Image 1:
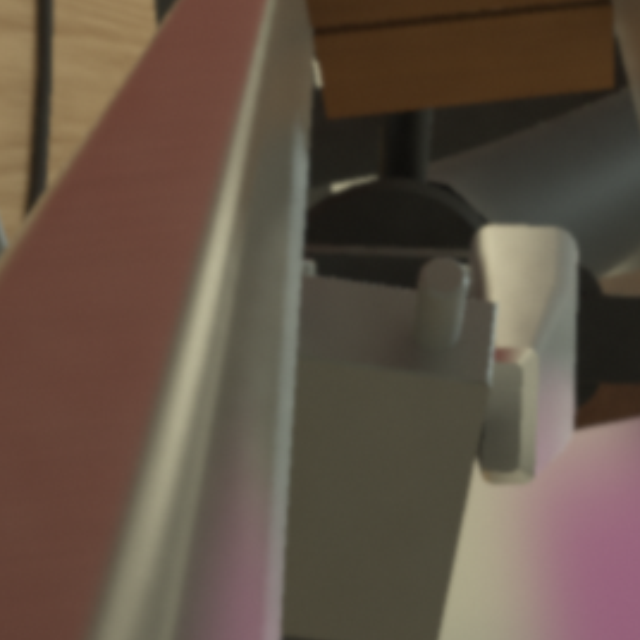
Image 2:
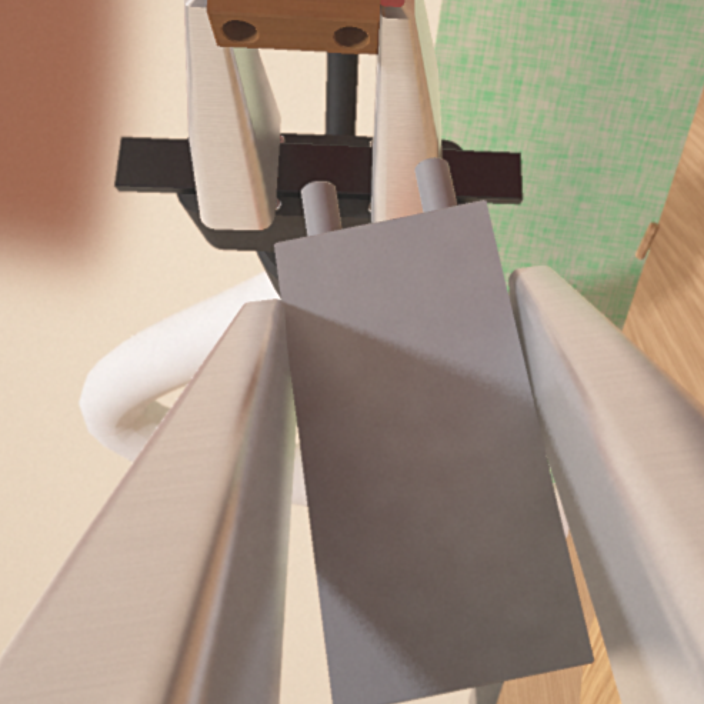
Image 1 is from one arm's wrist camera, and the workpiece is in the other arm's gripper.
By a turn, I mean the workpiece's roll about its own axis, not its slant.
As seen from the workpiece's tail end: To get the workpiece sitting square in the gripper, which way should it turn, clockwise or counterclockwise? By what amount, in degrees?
clockwise, 5°
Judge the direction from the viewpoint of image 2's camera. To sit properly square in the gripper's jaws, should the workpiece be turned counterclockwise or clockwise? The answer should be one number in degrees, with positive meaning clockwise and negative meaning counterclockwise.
5
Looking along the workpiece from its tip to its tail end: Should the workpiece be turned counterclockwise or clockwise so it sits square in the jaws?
counterclockwise
